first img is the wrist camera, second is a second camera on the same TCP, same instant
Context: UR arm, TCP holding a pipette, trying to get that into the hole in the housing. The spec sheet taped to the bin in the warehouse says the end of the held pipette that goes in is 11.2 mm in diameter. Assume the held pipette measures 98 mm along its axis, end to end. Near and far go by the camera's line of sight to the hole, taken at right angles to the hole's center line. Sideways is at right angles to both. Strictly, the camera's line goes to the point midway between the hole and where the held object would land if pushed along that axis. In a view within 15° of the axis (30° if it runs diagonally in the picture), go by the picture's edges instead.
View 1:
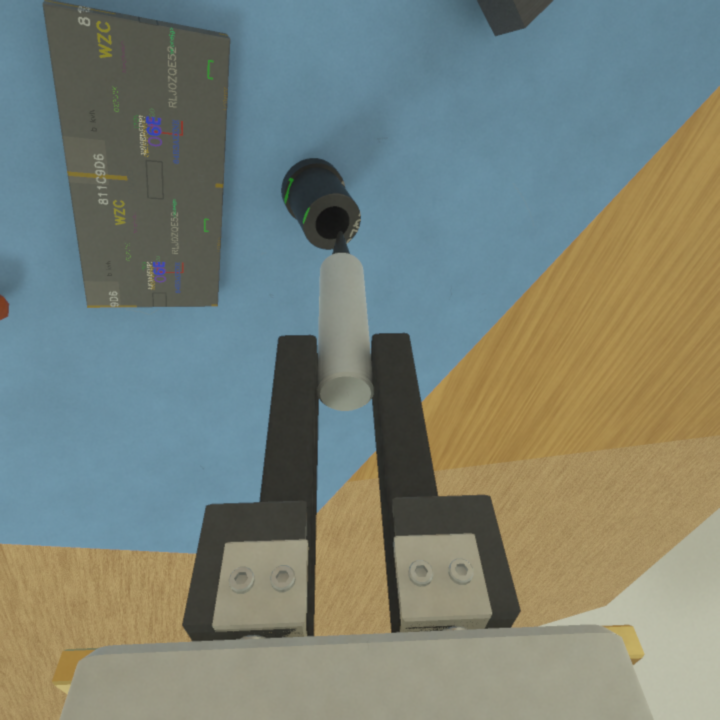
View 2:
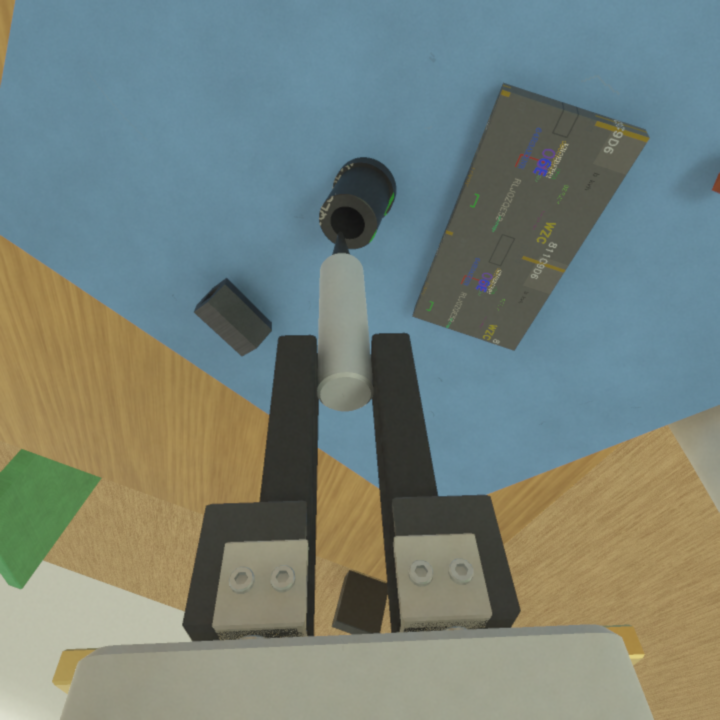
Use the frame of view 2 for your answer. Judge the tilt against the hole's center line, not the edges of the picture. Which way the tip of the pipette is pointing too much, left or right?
It points too much to the left.
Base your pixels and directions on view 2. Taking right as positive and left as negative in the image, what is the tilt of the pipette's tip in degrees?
-14.4°
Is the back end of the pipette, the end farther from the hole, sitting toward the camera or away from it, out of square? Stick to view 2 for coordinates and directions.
Toward the camera
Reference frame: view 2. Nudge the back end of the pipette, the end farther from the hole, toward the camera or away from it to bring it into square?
Away from it
